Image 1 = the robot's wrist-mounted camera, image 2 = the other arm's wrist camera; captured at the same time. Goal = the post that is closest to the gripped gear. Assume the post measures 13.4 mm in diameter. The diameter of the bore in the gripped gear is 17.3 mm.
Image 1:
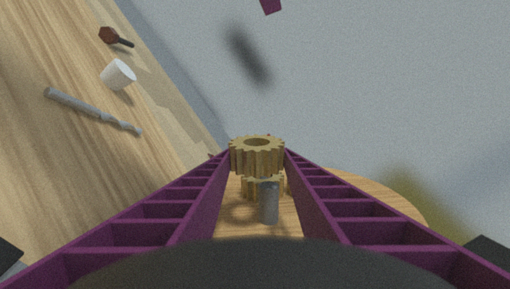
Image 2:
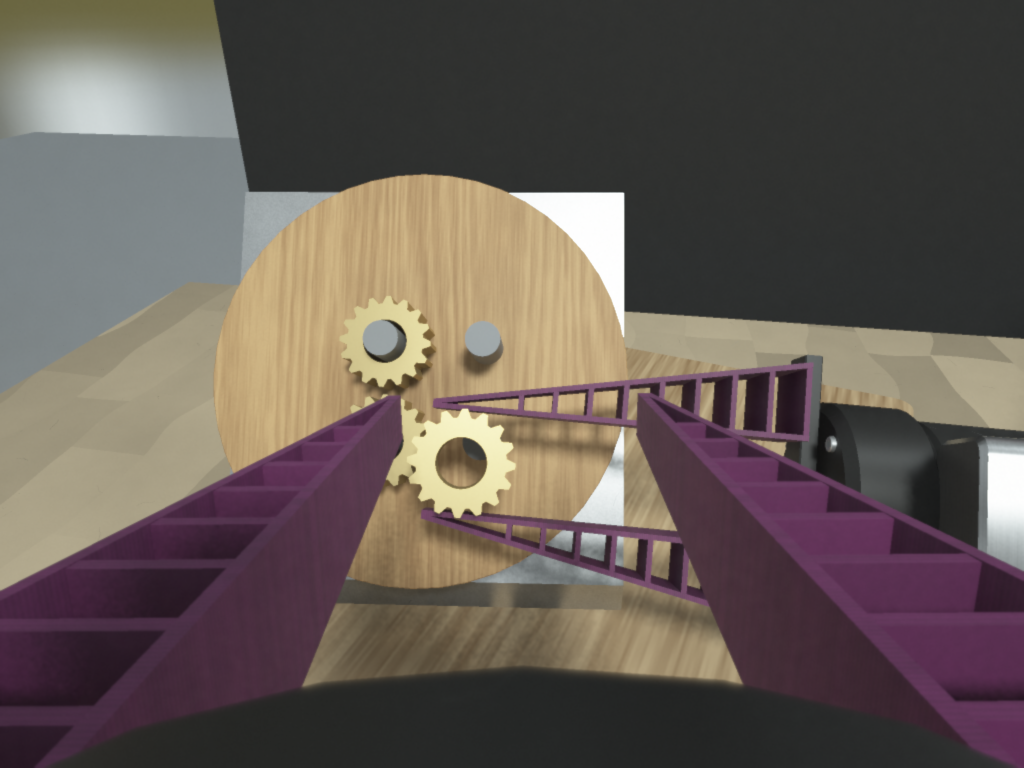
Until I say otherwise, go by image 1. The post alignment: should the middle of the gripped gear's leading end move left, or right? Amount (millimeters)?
7.8 mm right
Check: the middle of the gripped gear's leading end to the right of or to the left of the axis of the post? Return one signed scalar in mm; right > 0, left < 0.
-7.8
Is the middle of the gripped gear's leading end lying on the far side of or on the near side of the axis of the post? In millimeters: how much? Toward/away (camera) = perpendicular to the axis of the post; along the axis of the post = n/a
4.6 mm to the far side
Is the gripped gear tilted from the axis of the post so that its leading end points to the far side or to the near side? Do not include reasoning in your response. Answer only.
far side
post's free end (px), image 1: x=268, y=185
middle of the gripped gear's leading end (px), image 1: x=256, y=166
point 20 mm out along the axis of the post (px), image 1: x=268, y=155
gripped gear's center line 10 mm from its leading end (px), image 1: x=256, y=151
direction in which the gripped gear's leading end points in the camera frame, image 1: [0.01, 0.95, 0.32]
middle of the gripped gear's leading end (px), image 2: x=462, y=462
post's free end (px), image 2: x=480, y=442
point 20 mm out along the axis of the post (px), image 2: x=475, y=441
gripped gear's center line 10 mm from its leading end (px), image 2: x=461, y=462
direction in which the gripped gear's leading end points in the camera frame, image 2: [-0.05, 0.09, 0.99]
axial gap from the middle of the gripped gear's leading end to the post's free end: 11.5 mm
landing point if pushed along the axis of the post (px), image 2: x=465, y=461
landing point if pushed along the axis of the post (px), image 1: x=256, y=182
